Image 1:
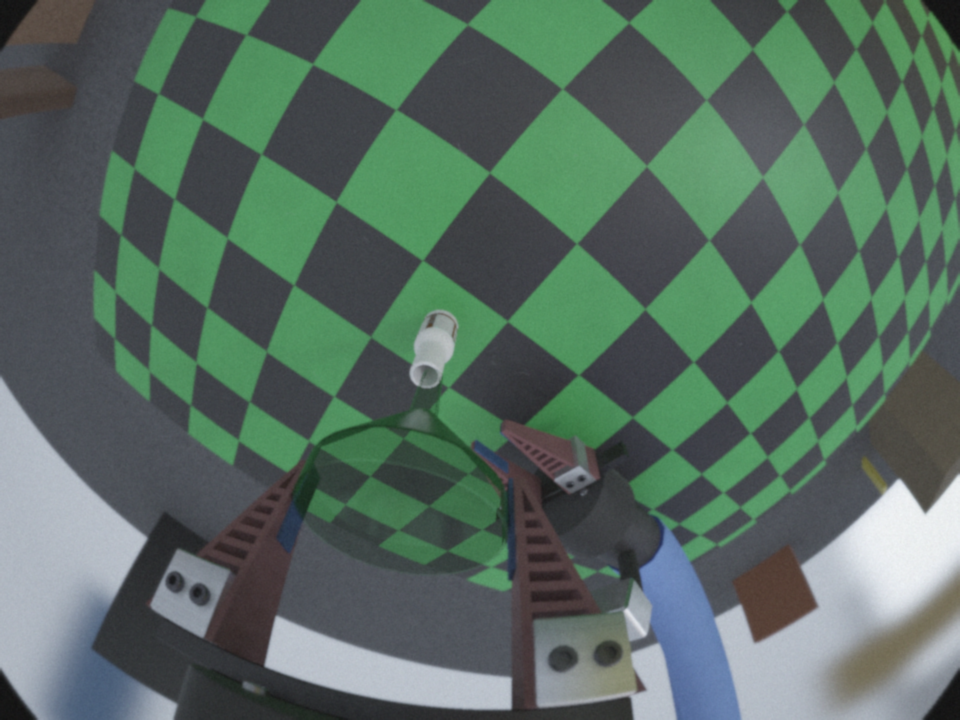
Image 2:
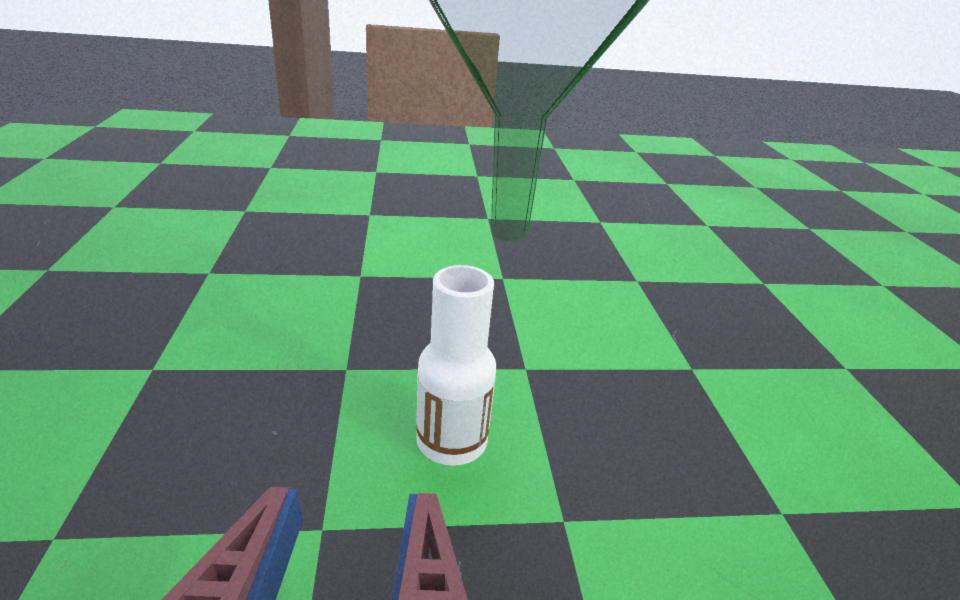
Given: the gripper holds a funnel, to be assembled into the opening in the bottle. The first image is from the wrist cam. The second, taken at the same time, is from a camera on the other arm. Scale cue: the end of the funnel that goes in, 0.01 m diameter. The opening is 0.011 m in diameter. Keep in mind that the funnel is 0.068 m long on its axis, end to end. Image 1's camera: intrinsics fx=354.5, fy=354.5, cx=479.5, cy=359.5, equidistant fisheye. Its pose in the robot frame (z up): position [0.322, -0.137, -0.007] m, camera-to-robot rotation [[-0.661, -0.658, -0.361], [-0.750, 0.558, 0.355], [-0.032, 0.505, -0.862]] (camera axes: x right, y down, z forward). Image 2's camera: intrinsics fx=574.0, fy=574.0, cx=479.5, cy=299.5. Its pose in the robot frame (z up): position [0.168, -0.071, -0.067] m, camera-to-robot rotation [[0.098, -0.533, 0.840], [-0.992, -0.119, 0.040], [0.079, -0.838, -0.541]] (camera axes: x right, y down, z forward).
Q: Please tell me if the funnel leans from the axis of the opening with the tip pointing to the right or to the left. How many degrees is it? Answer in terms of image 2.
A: Right, 1°

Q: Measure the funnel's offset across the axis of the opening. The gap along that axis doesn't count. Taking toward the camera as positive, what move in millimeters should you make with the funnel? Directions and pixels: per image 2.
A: 1.5 mm

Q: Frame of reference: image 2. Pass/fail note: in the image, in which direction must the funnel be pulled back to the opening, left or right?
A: Left

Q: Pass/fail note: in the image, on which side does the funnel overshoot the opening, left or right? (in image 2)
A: Right

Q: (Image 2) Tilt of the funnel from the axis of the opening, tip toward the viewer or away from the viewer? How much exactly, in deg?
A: Away, 1°

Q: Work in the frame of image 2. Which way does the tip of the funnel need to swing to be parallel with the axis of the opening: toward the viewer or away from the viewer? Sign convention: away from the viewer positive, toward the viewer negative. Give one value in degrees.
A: -1

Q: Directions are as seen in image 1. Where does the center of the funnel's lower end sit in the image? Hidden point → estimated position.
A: (432, 376)

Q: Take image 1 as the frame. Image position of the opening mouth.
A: (425, 375)

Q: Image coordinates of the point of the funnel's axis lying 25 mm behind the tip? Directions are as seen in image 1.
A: (422, 419)

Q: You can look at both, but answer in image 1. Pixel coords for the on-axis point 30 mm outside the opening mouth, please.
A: (412, 420)

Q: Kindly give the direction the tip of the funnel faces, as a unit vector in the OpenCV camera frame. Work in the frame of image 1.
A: [0.03, -0.53, 0.85]

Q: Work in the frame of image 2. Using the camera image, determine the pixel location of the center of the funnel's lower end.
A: (509, 232)

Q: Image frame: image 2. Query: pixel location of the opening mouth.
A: (463, 279)

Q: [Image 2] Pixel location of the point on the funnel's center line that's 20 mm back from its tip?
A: (518, 141)

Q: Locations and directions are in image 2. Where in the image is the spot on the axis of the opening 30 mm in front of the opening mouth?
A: (473, 148)

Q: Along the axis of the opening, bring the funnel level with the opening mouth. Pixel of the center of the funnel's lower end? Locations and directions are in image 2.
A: (503, 279)

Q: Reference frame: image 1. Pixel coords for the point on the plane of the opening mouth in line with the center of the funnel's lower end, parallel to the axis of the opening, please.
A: (436, 361)

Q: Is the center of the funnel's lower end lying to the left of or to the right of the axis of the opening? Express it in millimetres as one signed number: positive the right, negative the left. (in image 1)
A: 3.0

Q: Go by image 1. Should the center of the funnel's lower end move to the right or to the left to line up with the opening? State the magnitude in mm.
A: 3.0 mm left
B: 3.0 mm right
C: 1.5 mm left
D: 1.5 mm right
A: A
